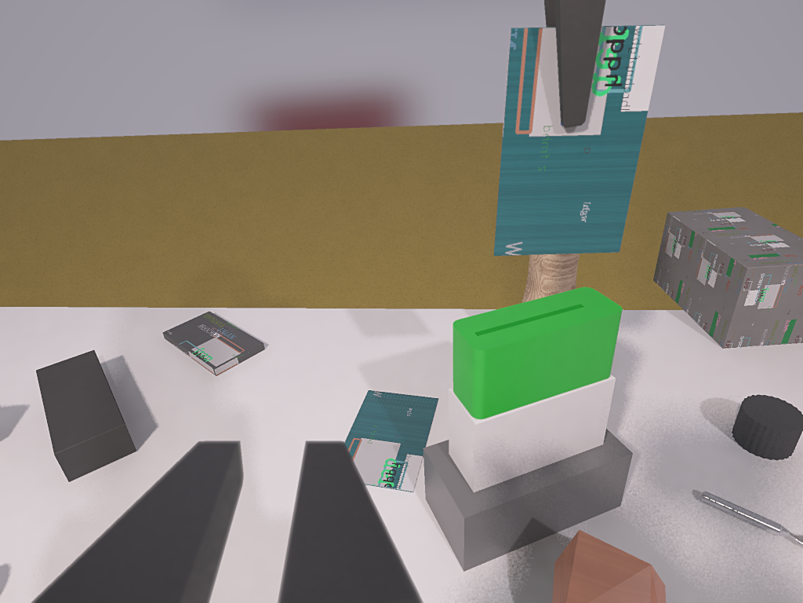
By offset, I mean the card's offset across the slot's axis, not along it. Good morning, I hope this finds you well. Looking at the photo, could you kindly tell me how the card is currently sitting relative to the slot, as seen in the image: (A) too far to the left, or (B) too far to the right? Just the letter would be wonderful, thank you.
B
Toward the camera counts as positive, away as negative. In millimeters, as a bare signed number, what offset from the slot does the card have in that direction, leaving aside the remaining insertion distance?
-5
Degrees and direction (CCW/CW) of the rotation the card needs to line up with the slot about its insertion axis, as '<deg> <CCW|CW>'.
19 CCW
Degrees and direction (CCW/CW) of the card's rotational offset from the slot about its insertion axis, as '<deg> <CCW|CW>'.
19 CW
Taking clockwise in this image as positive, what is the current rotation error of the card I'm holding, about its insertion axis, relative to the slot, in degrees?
+19°
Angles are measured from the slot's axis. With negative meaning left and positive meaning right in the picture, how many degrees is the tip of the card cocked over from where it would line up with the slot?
-2°
